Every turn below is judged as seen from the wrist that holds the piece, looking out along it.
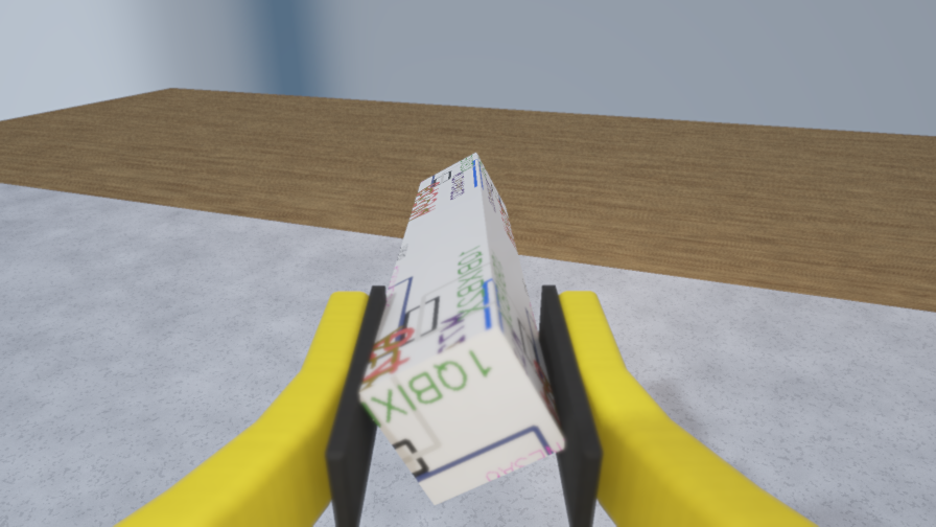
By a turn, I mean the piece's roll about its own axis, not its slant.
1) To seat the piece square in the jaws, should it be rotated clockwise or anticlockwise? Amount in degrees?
clockwise, 28.4 degrees

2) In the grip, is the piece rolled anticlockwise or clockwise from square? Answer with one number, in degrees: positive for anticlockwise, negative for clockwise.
28.4

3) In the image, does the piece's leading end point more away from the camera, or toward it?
away
